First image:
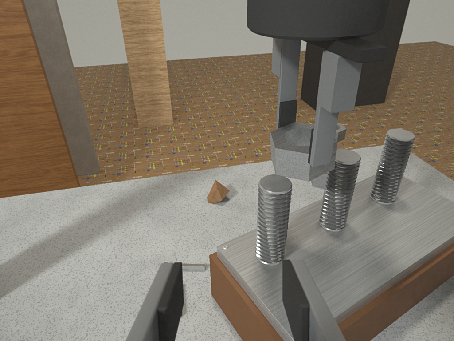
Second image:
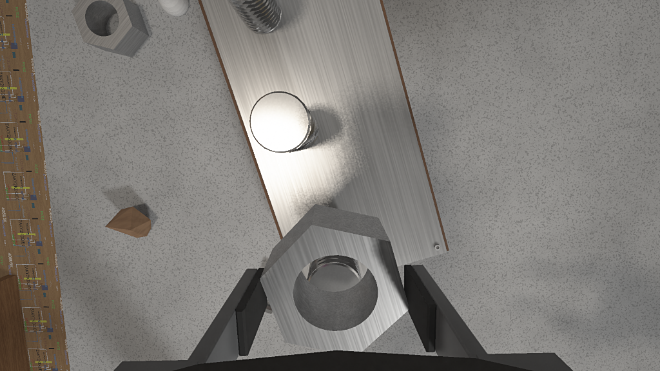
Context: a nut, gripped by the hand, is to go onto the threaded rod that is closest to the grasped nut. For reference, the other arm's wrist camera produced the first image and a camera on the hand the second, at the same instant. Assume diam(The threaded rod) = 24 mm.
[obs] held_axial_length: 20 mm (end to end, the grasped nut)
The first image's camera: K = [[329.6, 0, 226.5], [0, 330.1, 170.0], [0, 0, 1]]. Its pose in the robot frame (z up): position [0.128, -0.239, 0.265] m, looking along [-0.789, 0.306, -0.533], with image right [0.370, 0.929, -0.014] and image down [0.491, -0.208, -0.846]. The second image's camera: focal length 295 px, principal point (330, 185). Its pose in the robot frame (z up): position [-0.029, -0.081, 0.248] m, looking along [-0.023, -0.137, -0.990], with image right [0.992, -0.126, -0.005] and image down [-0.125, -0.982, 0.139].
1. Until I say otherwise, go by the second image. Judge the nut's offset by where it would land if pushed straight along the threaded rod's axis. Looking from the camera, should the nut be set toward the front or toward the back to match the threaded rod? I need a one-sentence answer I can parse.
It should be set toward the back.
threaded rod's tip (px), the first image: (275, 182)
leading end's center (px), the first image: (301, 163)
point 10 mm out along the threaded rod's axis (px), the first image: (276, 170)
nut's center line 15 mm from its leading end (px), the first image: (301, 143)
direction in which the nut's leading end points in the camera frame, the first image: [0.09, 0.83, 0.55]
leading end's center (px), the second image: (334, 260)
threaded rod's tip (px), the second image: (334, 290)
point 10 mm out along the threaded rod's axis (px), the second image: (334, 303)
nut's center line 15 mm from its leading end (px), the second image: (335, 284)
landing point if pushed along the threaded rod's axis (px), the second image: (334, 248)
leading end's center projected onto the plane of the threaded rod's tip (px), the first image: (299, 178)
